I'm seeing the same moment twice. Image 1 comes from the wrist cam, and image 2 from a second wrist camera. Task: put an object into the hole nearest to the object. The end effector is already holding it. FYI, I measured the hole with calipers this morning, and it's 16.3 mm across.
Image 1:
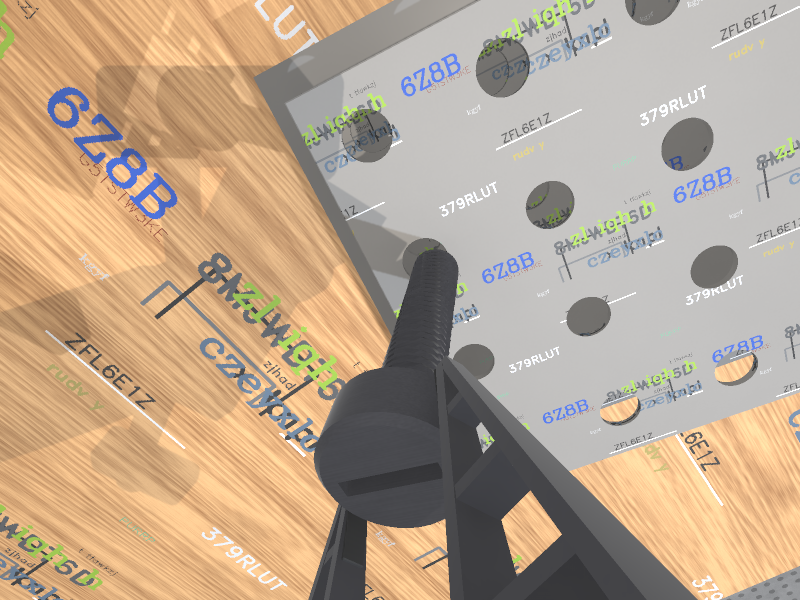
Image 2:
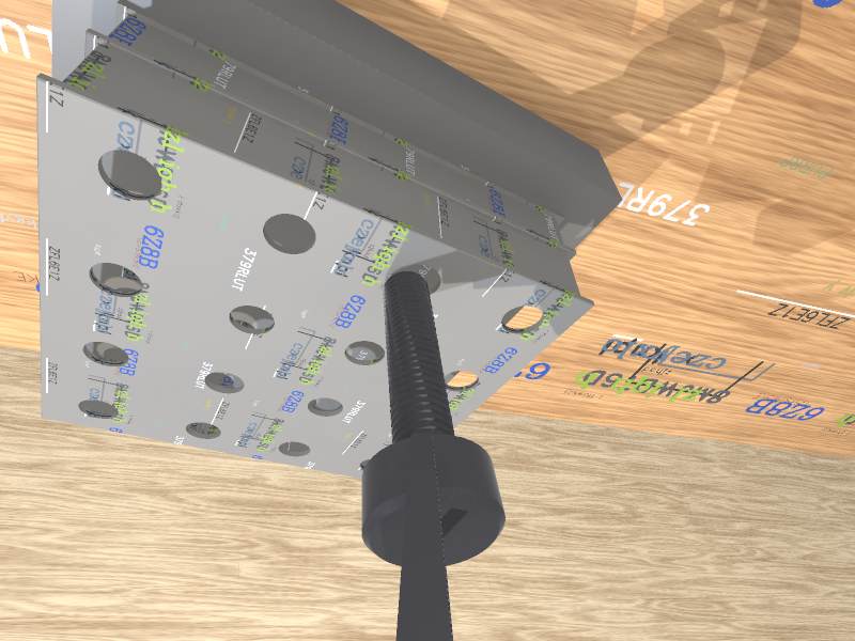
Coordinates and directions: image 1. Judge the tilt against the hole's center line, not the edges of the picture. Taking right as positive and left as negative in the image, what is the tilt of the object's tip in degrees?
10°
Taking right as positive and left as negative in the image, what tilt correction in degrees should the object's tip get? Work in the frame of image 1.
-10°
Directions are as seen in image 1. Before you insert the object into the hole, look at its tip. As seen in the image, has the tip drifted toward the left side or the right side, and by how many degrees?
The right side, 10 degrees
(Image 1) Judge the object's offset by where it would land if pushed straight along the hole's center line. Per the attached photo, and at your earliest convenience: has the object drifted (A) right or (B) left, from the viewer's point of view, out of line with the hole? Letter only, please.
A
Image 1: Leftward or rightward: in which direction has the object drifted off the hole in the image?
Rightward
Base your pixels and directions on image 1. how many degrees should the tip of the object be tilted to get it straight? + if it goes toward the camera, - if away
-4°
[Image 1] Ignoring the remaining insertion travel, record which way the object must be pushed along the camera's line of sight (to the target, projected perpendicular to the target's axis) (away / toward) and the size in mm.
Toward, 2.8 mm
